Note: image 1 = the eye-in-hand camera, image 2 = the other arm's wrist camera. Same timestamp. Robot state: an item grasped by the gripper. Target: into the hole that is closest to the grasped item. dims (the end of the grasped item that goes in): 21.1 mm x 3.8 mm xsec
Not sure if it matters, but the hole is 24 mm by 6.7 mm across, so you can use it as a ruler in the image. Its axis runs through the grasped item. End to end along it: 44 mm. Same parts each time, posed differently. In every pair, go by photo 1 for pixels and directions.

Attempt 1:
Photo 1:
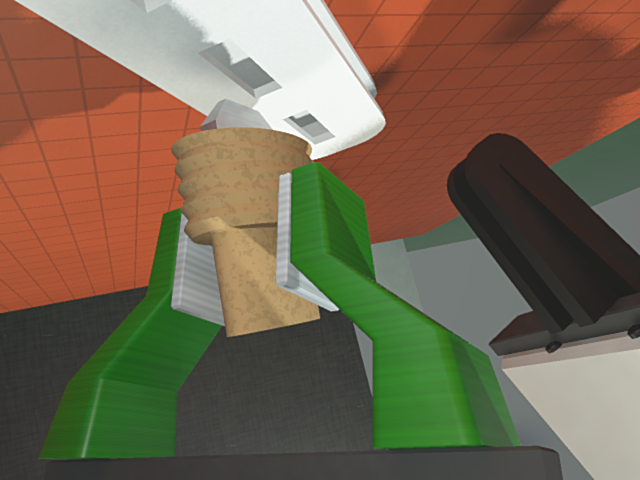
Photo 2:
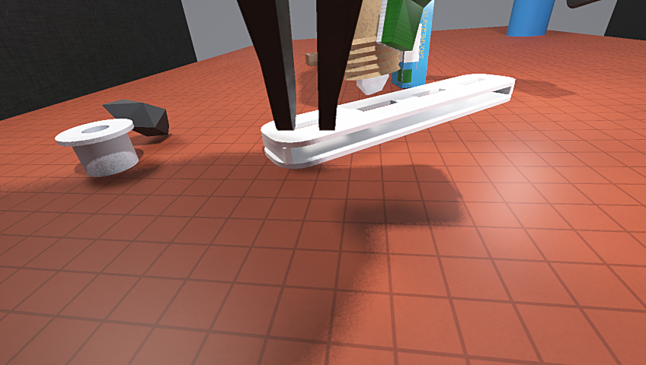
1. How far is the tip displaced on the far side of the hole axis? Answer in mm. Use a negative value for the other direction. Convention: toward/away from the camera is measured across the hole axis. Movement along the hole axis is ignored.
1.3
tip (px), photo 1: (239, 106)
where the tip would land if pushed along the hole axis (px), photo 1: (232, 78)
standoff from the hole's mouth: 6.3 mm

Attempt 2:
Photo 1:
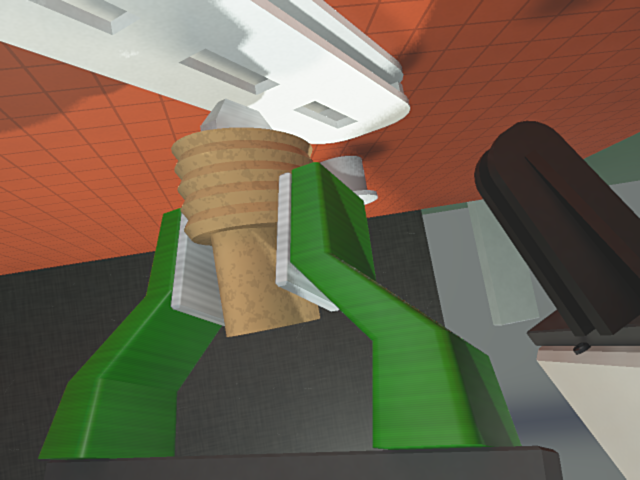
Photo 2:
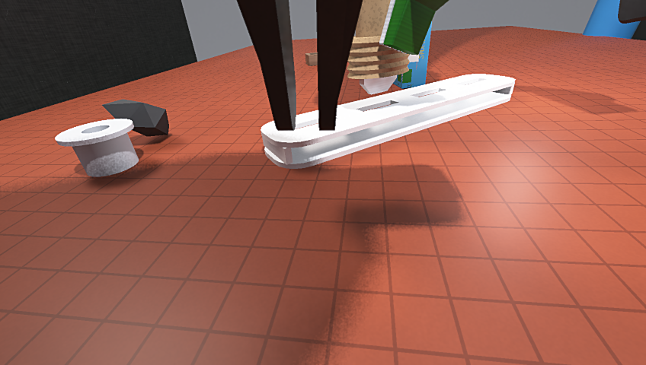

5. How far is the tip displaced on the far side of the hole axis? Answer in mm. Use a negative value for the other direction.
0.0
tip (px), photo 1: (239, 106)
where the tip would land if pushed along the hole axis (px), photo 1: (233, 74)
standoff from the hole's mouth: 6.8 mm

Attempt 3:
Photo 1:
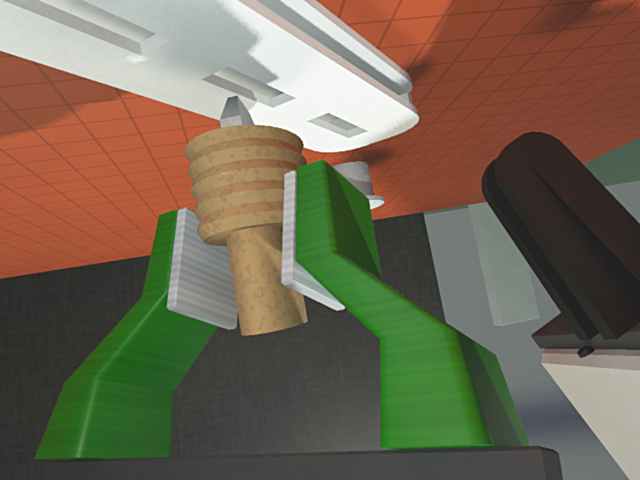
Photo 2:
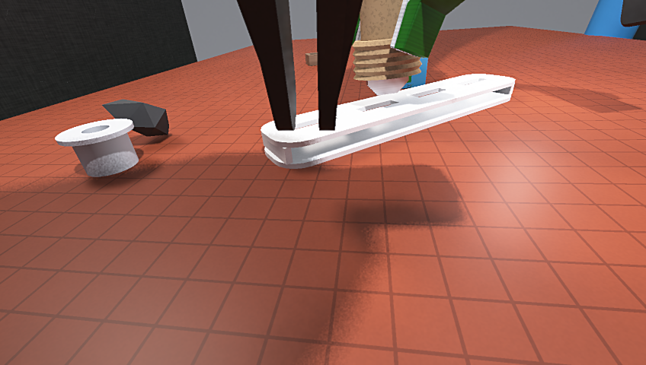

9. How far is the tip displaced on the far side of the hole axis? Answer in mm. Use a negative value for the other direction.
-5.0
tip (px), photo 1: (239, 105)
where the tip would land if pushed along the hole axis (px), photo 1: (235, 81)
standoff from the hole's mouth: 5.1 mm
